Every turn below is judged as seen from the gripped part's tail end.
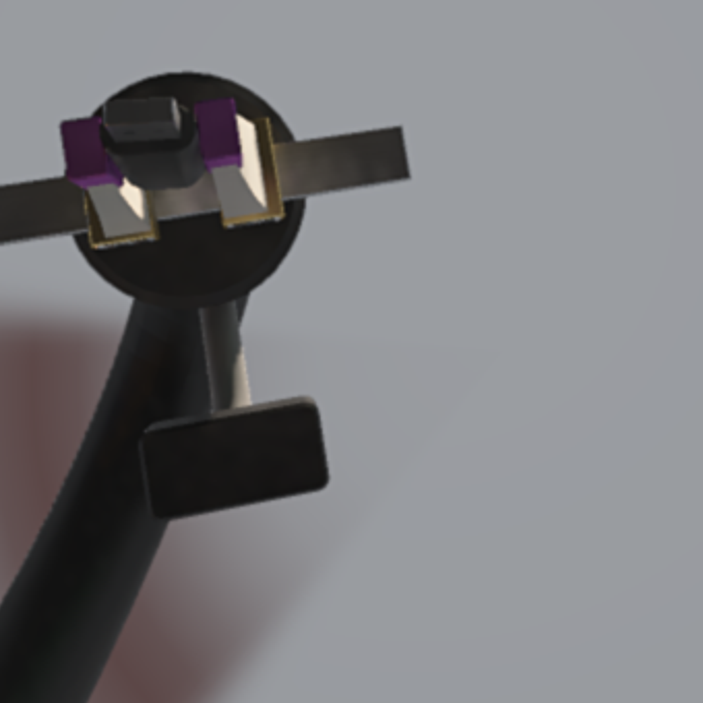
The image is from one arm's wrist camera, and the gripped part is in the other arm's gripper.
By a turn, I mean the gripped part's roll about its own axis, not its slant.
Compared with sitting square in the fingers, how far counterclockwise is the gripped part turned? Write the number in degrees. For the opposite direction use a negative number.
5

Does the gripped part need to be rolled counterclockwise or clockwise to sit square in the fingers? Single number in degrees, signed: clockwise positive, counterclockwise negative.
5

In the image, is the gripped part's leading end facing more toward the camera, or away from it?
toward
